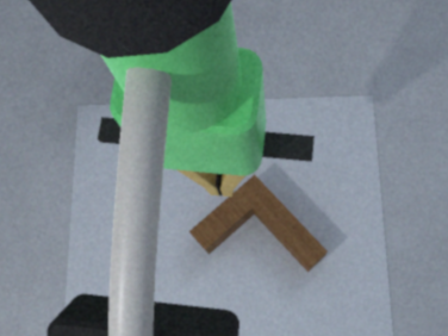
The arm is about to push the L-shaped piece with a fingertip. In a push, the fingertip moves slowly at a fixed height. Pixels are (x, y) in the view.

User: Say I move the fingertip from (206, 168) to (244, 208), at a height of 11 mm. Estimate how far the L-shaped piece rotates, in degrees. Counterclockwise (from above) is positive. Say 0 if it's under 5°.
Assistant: 0
